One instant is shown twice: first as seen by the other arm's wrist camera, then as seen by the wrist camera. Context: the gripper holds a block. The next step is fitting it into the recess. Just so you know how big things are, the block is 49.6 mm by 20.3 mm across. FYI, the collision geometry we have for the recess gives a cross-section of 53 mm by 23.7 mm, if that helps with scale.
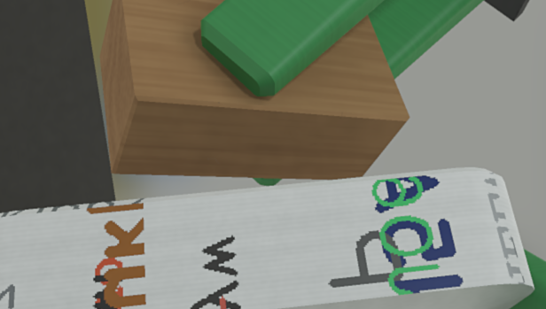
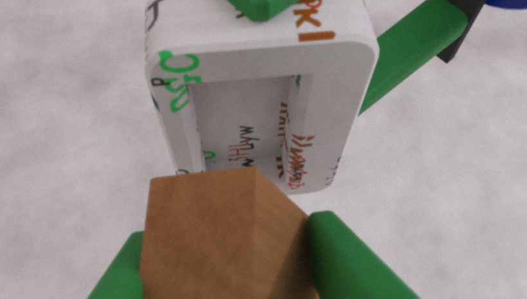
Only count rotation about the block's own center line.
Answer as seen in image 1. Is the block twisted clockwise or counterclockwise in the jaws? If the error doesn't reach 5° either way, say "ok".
Clockwise
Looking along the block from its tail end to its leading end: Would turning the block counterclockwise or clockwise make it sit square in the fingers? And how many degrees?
22.6° clockwise
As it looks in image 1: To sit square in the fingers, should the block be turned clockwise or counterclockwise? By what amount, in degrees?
22.6° counterclockwise
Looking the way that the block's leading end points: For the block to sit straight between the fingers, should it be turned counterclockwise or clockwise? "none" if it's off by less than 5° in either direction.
Clockwise
